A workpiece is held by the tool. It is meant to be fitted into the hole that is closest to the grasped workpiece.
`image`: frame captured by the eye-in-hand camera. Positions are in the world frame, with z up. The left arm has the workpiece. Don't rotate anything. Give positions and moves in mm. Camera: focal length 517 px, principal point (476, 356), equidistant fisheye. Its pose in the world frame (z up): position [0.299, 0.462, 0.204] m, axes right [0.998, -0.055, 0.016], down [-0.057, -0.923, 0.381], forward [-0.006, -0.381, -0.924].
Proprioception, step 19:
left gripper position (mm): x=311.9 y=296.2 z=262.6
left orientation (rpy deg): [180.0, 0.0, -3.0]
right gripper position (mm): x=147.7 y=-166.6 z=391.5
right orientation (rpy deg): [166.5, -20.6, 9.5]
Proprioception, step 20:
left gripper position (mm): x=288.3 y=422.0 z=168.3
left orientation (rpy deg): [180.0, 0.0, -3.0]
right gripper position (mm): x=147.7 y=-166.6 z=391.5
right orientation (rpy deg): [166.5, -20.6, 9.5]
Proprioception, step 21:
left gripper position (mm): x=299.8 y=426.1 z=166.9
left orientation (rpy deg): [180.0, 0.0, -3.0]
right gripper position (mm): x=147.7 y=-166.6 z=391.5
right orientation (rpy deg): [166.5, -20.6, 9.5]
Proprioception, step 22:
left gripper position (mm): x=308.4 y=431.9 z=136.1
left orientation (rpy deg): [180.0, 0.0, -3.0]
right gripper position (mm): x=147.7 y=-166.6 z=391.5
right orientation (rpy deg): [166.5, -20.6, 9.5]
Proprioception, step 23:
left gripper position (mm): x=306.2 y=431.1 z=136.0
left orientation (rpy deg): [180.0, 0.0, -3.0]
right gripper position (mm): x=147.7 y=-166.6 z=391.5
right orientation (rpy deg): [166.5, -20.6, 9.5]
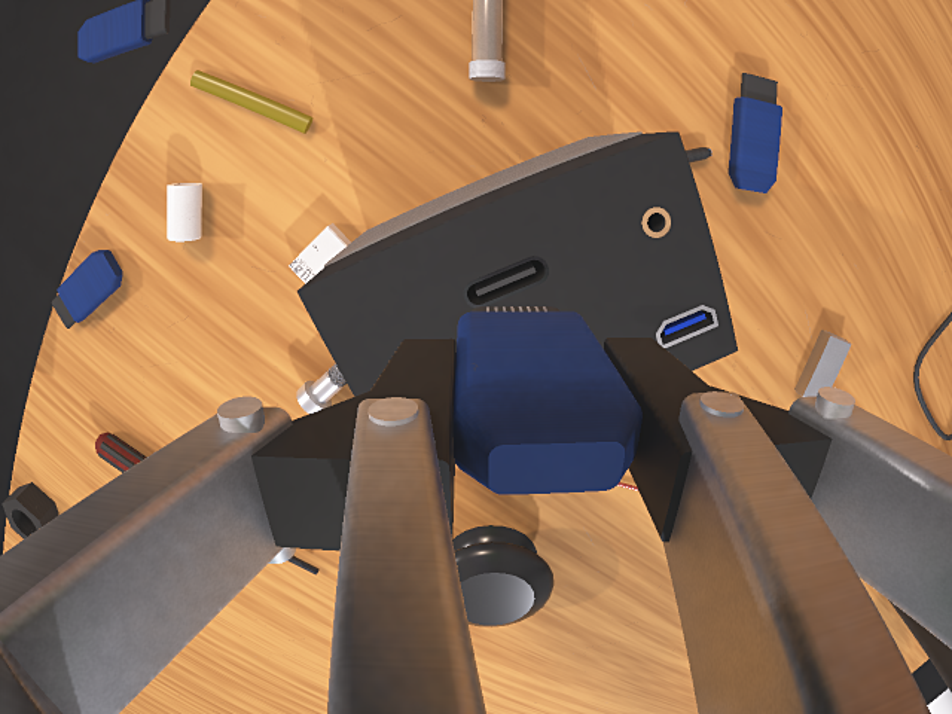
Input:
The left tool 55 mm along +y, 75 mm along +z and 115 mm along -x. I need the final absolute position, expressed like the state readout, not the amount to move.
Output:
x=191.2 y=486.1 z=211.0

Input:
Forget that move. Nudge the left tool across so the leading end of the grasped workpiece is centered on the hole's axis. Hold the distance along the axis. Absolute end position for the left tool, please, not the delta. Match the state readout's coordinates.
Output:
x=305.8 y=433.2 z=136.0
